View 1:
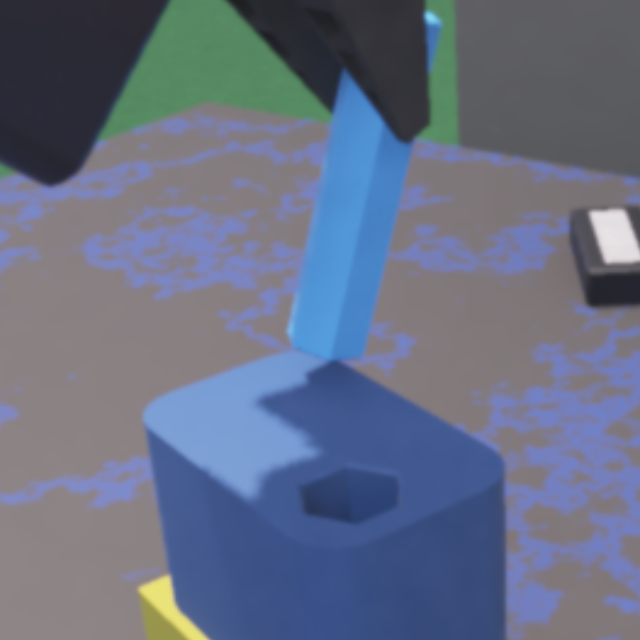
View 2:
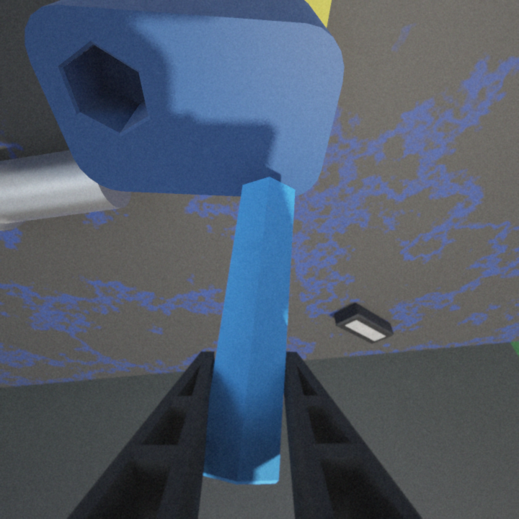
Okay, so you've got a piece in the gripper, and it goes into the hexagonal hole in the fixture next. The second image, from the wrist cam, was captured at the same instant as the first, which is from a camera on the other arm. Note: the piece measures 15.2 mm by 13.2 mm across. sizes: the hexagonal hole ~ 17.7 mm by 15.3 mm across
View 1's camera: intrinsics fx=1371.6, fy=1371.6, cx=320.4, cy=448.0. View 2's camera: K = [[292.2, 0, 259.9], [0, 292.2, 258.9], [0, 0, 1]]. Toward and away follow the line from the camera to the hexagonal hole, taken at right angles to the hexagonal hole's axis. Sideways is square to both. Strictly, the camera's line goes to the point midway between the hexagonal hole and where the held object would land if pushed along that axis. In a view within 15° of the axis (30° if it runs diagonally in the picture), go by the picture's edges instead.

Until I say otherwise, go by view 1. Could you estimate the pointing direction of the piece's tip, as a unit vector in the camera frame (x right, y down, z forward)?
[-0.20, 0.89, 0.42]
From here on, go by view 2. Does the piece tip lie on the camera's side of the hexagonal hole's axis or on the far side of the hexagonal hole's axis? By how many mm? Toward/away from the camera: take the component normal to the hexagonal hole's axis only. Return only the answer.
Far side, 7 mm
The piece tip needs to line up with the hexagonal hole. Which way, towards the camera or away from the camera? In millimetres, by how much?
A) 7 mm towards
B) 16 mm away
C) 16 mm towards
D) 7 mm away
A
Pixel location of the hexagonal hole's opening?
(107, 94)
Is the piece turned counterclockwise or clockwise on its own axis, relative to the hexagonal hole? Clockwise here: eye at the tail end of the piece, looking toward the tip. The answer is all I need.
Counterclockwise
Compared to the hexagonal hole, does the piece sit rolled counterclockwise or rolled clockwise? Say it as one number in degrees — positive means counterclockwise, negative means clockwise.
2
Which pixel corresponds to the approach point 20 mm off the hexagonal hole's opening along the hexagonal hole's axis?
(67, 137)
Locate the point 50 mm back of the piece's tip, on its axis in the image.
(245, 407)
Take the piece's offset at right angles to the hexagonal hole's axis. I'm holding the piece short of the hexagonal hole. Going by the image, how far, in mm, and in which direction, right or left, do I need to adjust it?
41 mm, left
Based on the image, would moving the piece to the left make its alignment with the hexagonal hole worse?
No
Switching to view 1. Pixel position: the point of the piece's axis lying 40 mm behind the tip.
(372, 131)
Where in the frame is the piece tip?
(324, 346)
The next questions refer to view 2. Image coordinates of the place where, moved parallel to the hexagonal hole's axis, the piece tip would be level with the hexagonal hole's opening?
(267, 182)
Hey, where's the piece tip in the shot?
(268, 195)
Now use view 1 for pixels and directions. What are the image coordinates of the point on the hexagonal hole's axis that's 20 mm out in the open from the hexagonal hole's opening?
(342, 380)
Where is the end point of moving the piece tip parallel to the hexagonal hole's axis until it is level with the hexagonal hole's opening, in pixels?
(327, 374)
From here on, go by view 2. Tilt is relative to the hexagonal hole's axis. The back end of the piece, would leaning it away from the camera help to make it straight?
No
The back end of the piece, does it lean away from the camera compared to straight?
Yes
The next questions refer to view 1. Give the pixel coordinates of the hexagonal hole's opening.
(351, 492)
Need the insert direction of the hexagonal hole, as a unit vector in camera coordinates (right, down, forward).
[0.08, 0.86, 0.50]
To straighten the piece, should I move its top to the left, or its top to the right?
Top to the left
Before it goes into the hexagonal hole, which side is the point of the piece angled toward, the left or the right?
It's angled toward the left.
